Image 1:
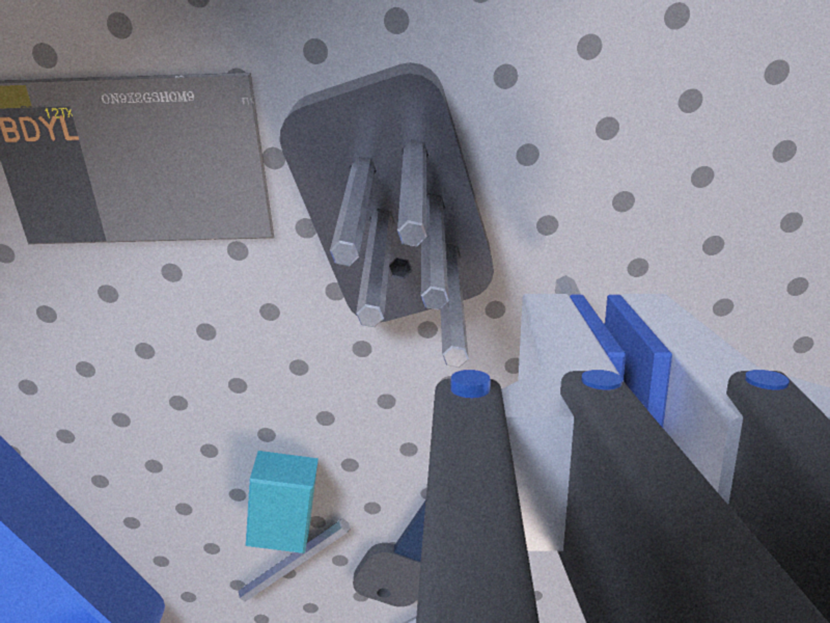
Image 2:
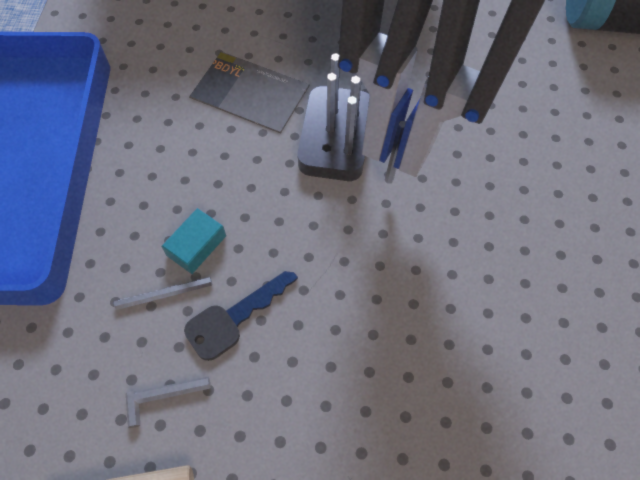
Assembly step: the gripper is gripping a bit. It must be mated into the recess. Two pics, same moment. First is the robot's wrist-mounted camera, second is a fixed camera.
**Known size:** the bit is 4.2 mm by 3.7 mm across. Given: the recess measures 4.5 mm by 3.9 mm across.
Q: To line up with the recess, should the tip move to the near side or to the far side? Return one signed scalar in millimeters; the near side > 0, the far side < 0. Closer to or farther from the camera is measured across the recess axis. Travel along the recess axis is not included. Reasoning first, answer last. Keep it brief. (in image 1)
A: Image 1: tip at (564, 283), recess at (399, 268)
Image 2: tip at (388, 180), recess at (326, 147)
Let g be the gap along the axis, d the offset away from image 1's camera, and s the offset to the right in image 1
s ≈ 32.1 mm
In image 1 it looks 1.0 mm out along the axis: 0.45 g + 0.87 d - 0.22 s = 1.0
In image 2 it looks -14.2 mm out along the axis: 0.57 g - 0.79 d - 0.22 s = -14.2
Solving: g = 0.2 mm, d = 9.2 mm
=> 9.2
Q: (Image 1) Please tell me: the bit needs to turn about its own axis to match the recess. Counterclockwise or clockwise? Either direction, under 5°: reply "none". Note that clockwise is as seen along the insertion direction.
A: Counterclockwise
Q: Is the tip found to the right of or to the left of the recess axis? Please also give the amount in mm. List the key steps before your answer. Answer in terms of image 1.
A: Tip at (564, 283), recess at (399, 268)
Gap along the axis ≈ 0.2 mm
Pushed straight in, it lands at (564, 283)
Its miss has a component of 160.1 px right
Scale that way ≈ 4.98 px/mm
Offset = 160.1 / 4.98 = 32.1 mm
=> Right, 32.1 mm
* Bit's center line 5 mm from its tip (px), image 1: (569, 295)
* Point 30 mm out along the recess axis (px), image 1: (394, 350)
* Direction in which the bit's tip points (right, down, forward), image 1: [-0.02, -0.49, 0.87]
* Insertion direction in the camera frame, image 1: [0.01, -0.51, 0.86]
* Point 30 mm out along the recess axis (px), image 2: (327, 107)
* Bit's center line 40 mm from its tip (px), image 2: (402, 127)
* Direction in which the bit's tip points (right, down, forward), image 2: [-0.04, 0.44, 0.90]
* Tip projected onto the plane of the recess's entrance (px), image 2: (388, 180)
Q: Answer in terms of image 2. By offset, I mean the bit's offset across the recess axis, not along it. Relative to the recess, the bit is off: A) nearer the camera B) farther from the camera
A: A
